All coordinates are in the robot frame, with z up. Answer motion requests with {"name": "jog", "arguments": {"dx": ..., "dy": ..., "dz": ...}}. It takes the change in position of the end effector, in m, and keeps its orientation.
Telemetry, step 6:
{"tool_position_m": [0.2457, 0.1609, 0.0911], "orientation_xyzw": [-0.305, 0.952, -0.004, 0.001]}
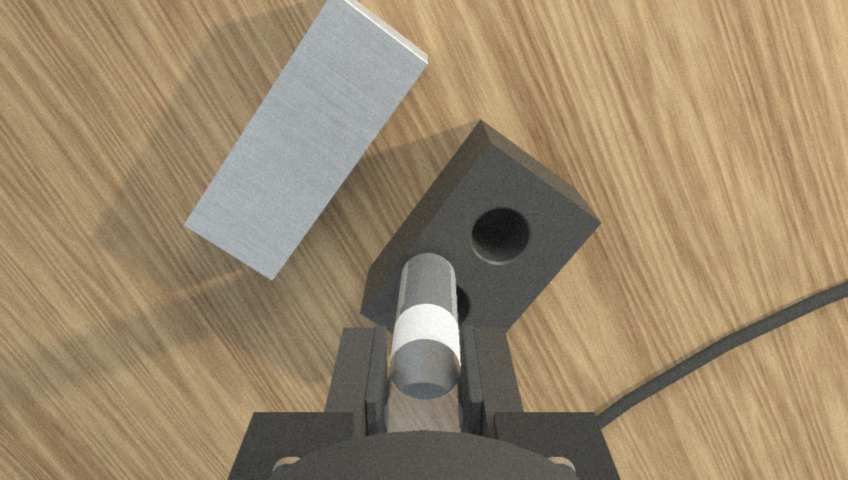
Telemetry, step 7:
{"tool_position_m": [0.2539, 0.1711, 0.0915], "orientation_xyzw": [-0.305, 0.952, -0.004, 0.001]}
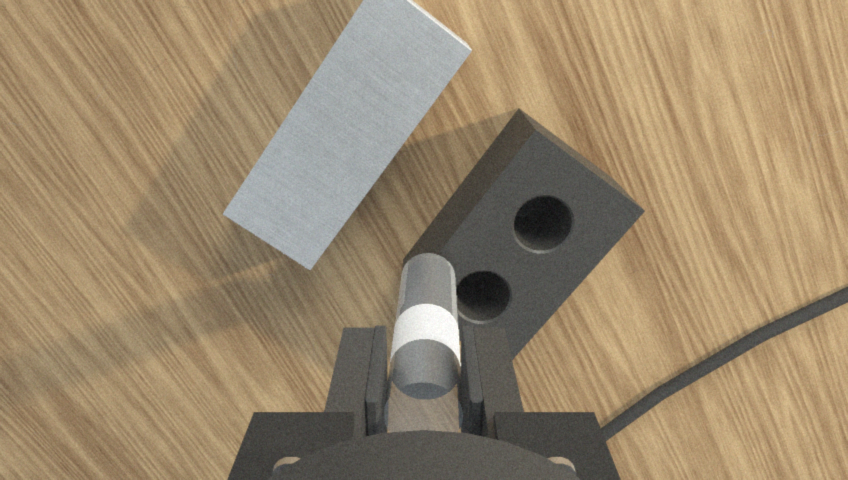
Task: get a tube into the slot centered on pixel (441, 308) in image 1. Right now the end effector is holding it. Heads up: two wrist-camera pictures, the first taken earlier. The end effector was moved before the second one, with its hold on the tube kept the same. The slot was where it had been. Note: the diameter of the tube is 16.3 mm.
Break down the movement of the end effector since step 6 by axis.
[0.0082, 0.0102, 0.0004]
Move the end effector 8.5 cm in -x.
{"name": "jog", "arguments": {"dx": -0.0850, "dy": 0.0000, "dz": 0.0000}}
